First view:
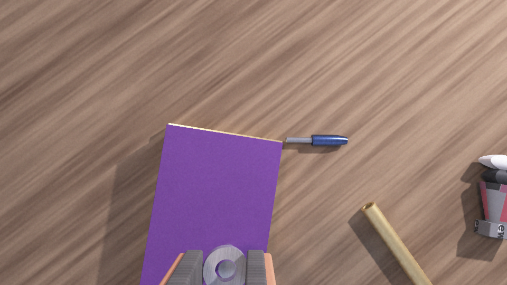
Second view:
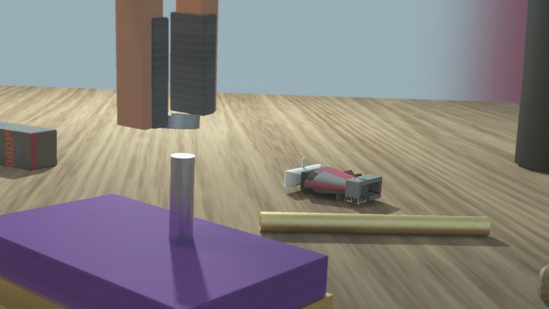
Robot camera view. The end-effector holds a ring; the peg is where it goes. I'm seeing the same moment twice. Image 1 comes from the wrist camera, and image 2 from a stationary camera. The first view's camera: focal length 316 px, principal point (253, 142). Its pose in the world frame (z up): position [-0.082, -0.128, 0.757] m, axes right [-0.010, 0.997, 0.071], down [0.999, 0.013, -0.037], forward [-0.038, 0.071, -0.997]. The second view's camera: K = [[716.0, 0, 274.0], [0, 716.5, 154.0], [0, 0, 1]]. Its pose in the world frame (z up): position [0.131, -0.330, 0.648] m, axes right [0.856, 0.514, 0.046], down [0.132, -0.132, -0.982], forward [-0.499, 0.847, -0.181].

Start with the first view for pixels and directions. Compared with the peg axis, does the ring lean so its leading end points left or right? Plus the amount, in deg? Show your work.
Leading end at (225, 267)
10 mm back along its center line: (226, 274)
If it were straight, that would be at (224, 275)
The difference has a component of 2.0 px right
At about 2.35 px/mm, that's 2.0 / 2.35 = 0.9 mm
Its rear end leans asin(0.9 / 10) = 5° that way, so its leading end points left
=> Left, 5 deg
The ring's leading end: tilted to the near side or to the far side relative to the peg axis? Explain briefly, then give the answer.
If it were straight, the ring would be seen about 19° from end-on
It's seen about 17° from end-on
Its rear end leans 19 - 17 = 2° to the near side, so its leading end points to the far side
=> Far side
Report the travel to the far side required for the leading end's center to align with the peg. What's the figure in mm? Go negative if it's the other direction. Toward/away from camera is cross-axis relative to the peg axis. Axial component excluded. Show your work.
The first view: leading end at (225, 267), peg at (227, 270)
The second view: leading end at (171, 127), peg at (182, 155)
Let g be the gap along the axis, d the offset away from the first view's camera, and s the offset to the right in the first view
s ≈ -1.0 mm
In the first view it looks -1.2 mm out along the axis: 0.34 g + 0.94 d + 0.01 s = -1.2
In the second view it looks 10.0 mm out along the axis: 0.98 g - 0.12 d + 0.14 s = 10.0
Solving: g = 9.8 mm, d = -4.8 mm
=> 4.8
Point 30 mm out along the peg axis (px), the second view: (184, 71)
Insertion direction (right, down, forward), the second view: [-0.05, 0.98, 0.18]
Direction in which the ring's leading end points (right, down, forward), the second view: [-0.05, 1.00, 0.08]
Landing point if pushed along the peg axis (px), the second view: (170, 154)
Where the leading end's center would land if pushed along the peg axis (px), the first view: (225, 260)
